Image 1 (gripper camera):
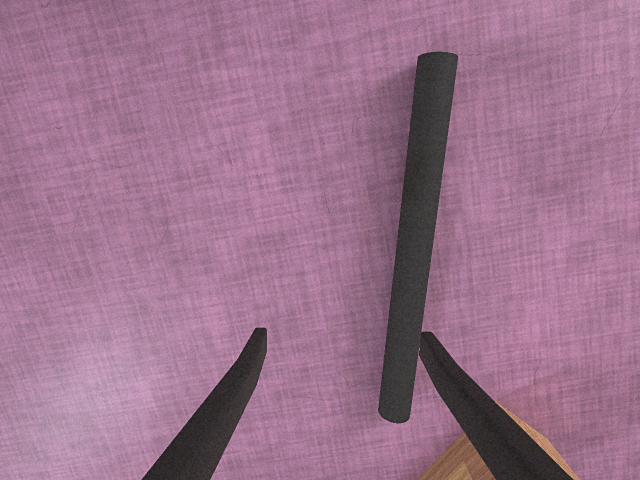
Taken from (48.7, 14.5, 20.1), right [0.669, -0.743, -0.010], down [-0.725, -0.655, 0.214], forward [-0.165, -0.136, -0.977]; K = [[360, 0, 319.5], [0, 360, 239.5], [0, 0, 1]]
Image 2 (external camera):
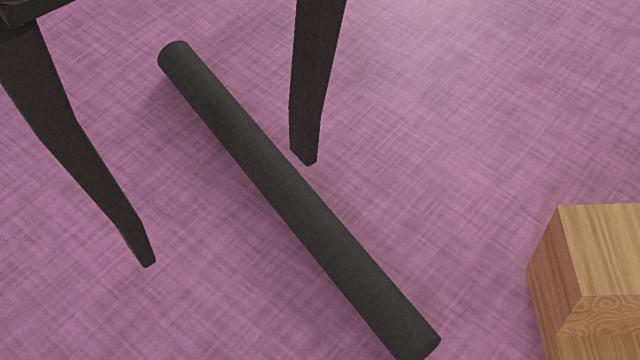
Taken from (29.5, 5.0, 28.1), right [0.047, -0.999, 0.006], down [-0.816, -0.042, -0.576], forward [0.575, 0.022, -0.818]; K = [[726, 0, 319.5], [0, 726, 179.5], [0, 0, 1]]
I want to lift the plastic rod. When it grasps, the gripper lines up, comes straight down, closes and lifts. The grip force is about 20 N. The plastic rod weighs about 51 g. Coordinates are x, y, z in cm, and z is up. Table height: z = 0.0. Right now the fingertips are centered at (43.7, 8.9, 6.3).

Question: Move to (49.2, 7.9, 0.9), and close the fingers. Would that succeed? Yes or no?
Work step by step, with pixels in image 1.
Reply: Open fingertips: (361, 234) and (479, 237)
Their height above the table: 0.9 cm
Way in: clear.
The fingers overlap it by 1.0 cm from their tips.
Width at the pads: 1.9 cm
Once gripped, the pads press on it head-on.
Weight: about 51 g
Center of mass: (413, 253), 1.0 cm horizontally from the middle of where it's gripped
The pads can hold that.
Answer: Yes
